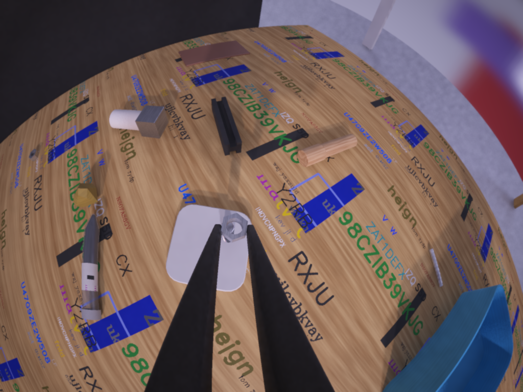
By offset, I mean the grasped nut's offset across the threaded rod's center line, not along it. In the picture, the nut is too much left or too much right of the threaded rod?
Too much right
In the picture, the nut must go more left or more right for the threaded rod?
More left
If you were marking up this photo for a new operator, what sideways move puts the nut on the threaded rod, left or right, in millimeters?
Left, 4 mm
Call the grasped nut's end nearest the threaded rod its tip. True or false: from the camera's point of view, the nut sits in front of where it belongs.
True
